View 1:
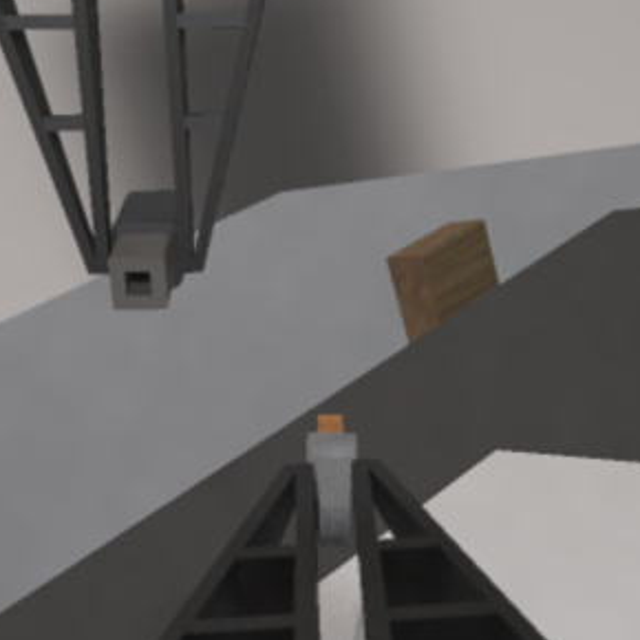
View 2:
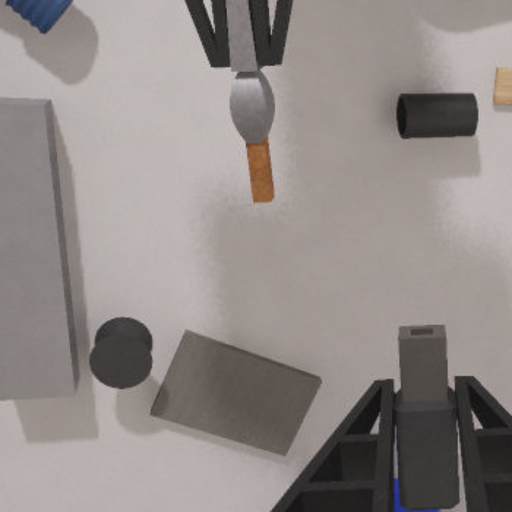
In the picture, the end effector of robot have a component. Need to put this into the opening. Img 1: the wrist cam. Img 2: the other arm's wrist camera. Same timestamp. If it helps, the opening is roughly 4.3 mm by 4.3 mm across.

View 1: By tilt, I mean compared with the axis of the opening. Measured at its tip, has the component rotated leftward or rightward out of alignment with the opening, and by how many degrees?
Rightward, 2°
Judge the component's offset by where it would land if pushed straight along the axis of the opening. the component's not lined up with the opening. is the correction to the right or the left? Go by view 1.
to the left
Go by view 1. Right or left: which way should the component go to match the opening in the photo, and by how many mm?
Left, 32.9 mm
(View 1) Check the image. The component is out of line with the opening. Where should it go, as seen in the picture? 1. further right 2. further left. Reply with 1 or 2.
2
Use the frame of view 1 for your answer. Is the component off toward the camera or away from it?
away
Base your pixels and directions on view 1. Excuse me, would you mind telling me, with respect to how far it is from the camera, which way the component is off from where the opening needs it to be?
Too far from the camera
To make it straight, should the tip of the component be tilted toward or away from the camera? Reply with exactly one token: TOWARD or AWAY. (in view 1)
TOWARD
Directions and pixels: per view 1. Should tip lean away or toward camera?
toward
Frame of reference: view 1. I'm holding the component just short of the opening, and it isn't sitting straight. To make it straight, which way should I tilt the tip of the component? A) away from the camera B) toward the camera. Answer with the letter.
B
